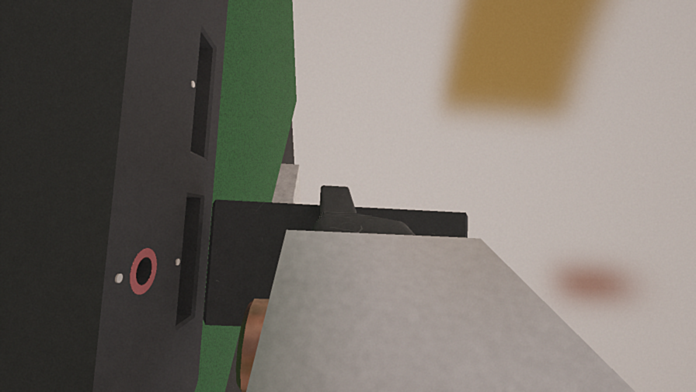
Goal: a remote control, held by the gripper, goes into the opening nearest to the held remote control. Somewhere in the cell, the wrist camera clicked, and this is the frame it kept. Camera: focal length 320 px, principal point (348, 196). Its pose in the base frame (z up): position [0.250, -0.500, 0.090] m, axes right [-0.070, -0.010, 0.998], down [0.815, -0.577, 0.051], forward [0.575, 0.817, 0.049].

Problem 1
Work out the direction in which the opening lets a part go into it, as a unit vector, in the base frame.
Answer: [0.00, 0.00, -1.00]
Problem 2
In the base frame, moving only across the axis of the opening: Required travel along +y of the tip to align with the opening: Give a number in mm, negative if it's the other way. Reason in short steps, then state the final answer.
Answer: Move toward the bottom of the picture ≈ 0.0 mm, along [0.68, -0.73, 0.00]
Move to the far side ≈ -2.7 mm, along [0.73, 0.68, 0.00]
y: 0.0 × -0.73 + -2.7 × 0.68 = -1.8 mm
Final answer: -1.8
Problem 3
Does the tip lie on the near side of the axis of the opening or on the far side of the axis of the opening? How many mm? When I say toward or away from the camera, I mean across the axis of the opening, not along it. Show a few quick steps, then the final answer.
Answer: Tip at (212, 258), opening at (191, 258)
Gap along the axis ≈ 6.4 mm
Pushed straight in, it lands at (194, 258)
Its miss has a component of 3.2 px to the far side
Scale that way ≈ 1.19 px/mm
Offset = 3.2 / 1.19 = 2.7 mm
Final answer: Far side, 2.7 mm
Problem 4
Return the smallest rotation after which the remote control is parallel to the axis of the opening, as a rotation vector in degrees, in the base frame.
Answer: [0, 0, 0]
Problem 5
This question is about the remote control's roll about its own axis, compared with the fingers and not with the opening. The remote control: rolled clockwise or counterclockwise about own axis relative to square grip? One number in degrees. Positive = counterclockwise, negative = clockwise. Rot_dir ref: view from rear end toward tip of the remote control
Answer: -23
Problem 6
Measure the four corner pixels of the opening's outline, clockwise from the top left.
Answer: (188, 195), (203, 198), (194, 315), (176, 327)
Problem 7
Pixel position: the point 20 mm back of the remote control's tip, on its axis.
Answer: (269, 261)
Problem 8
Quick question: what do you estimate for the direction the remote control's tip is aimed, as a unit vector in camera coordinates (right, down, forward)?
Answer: [-1.00, -0.05, -0.05]
